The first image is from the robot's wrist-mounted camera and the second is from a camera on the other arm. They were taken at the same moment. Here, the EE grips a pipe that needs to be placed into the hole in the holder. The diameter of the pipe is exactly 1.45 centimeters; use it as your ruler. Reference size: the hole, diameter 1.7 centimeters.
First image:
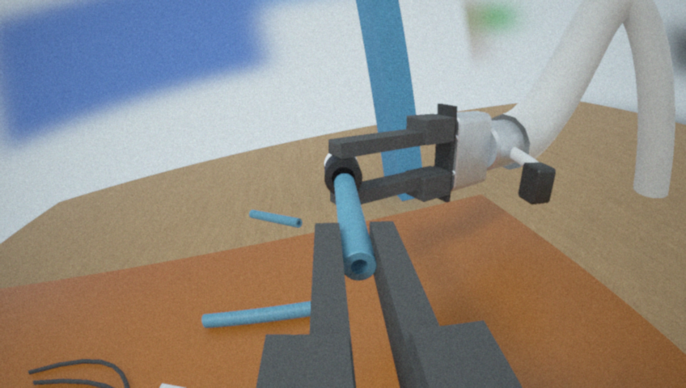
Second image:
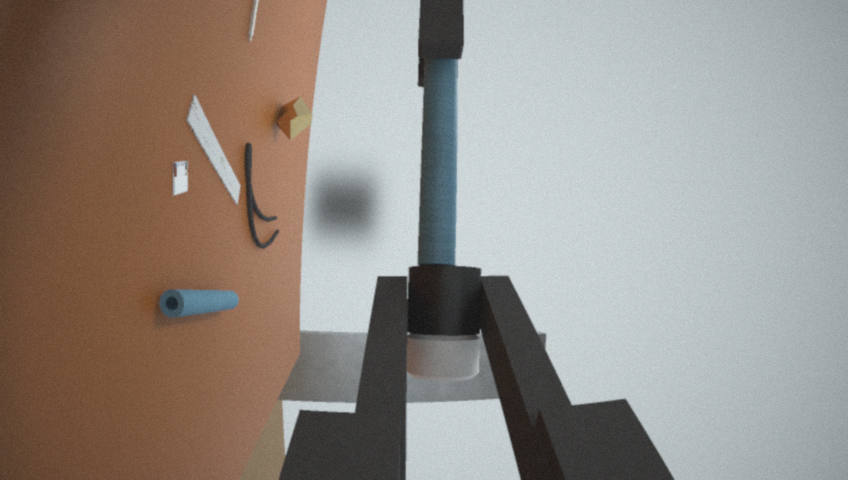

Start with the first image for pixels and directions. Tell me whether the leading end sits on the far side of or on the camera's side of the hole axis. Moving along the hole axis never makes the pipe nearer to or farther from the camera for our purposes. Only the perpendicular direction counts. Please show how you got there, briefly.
The first image: leading end at x=344, y=183, hole at x=343, y=178
The second image: leading end at x=436, y=265, hole at x=445, y=268
Let g be the gap along the axis, d the offset away from the first image's camera, and s the offset to the right in the first image
s ≈ 0.1 mm
In the first image it looks 3.6 mm out along the axis: 0.3 g + 0.95 d = 3.6
In the second image it looks 1.1 mm out along the axis: 1.0 g + 0.02 d + 0.08 s = 1.1
Solving: g = 1.0 mm, d = 3.5 mm
Answer: Far side
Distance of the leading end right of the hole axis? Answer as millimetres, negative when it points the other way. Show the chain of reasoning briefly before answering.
Leading end at x=344, y=183, hole at x=343, y=178
Gap along the axis ≈ 1.1 mm
Pushed straight in, it lands at x=344, y=182
Its miss has a component of 0.1 px right
Scale that way ≈ 1.39 px/mm
Offset = 0.1 / 1.39 = 0.1 mm
Answer: 0.1
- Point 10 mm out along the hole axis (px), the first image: x=344, y=182
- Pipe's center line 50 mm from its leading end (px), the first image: x=349, y=209
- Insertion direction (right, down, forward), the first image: [-0.05, -0.34, 0.94]
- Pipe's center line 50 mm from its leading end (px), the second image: x=439, y=141
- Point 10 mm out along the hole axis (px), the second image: x=445, y=242
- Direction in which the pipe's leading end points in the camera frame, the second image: [-0.03, 0.99, -0.14]
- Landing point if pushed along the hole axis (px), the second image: x=436, y=268
